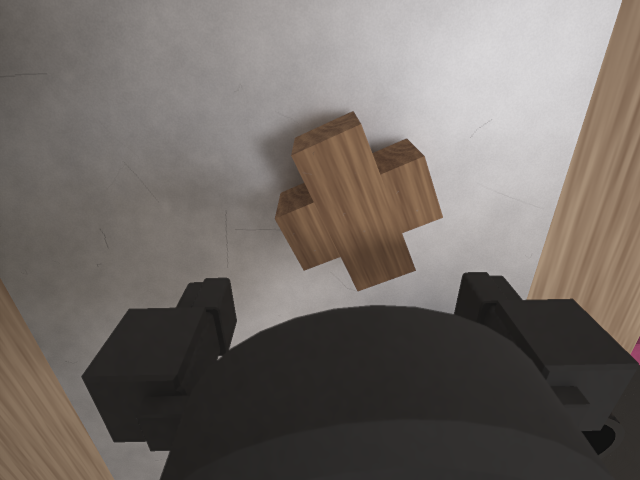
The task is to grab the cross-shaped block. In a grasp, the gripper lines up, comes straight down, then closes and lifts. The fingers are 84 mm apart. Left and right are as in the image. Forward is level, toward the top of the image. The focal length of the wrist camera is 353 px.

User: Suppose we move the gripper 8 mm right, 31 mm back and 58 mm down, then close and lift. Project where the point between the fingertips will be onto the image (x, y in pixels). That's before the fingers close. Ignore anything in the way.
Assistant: (349, 278)

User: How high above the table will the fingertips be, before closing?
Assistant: 7 mm

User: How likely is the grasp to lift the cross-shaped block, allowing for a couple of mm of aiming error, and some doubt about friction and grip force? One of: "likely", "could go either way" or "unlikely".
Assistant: unlikely

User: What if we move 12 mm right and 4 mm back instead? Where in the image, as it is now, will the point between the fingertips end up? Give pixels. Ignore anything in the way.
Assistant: (377, 305)

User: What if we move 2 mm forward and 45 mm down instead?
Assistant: (338, 236)

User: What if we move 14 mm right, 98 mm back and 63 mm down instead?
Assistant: (353, 355)

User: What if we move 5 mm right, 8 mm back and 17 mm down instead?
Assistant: (354, 288)

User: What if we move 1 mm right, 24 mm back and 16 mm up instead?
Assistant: (348, 376)

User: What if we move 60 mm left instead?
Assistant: (185, 299)

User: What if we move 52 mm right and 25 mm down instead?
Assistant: (458, 261)

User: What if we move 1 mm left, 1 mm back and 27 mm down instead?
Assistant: (337, 262)
